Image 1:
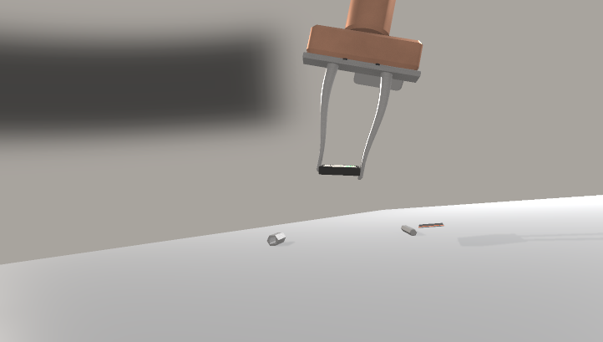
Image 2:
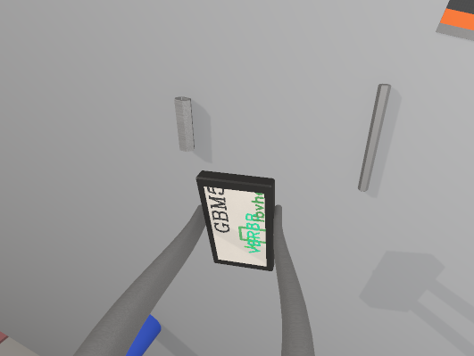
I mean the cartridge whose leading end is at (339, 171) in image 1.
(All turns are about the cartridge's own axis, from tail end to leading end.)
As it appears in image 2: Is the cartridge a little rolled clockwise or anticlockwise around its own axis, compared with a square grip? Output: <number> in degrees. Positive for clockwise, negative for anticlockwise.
+9.3
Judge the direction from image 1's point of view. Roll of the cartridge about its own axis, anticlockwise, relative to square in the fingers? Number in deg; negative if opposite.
+9.3
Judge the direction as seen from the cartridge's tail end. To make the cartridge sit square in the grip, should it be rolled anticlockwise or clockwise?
anticlockwise
